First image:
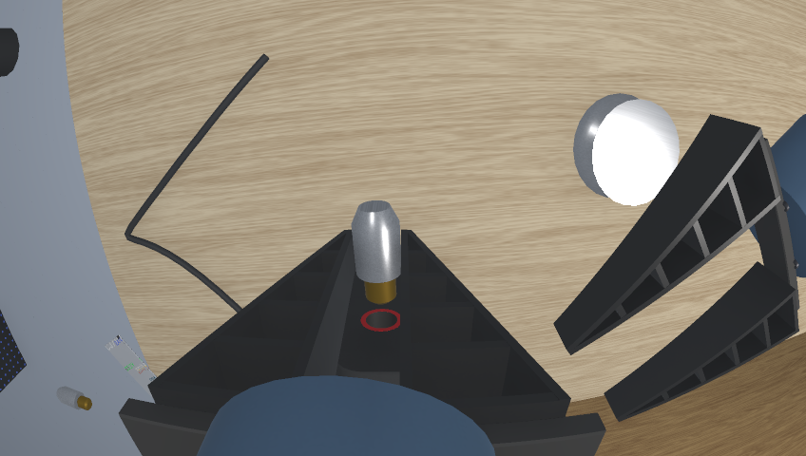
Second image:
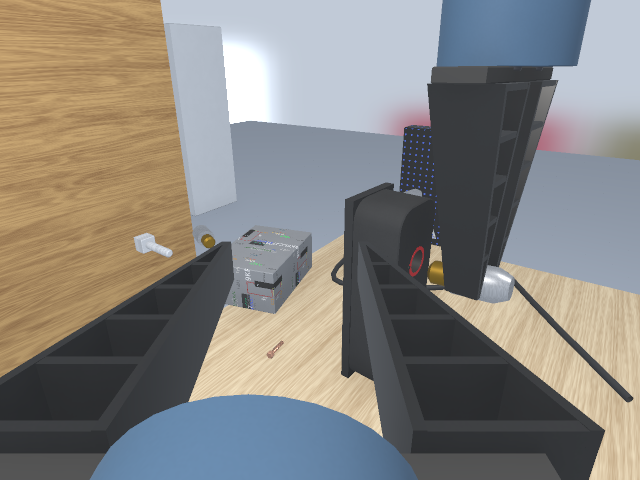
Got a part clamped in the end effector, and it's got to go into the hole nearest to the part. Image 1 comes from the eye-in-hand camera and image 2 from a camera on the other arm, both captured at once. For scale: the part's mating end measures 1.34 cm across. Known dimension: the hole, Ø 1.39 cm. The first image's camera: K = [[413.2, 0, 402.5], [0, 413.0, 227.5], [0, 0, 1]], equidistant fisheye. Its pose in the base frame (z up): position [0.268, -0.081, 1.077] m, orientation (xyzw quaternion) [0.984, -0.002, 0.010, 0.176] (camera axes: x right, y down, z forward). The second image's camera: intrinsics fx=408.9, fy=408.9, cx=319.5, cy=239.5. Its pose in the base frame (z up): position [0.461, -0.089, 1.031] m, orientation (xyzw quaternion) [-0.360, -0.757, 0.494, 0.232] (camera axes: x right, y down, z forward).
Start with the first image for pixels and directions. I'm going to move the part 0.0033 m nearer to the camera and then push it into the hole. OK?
Not yet. Swing the part's tail end 3° to the right and 5° further from the camera, pivoting on its leading end. Then make that move, and push it straight in.
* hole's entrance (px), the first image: (381, 319)
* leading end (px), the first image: (381, 298)
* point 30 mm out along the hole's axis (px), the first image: (379, 257)
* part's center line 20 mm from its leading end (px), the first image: (378, 258)
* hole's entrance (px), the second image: (416, 261)
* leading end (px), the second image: (430, 271)
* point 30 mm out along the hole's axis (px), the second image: (467, 277)
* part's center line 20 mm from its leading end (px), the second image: (465, 278)
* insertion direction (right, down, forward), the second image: [-0.77, -0.25, 0.58]
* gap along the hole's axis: 0.0090 m
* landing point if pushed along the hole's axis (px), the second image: (416, 266)
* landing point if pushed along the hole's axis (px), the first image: (381, 315)
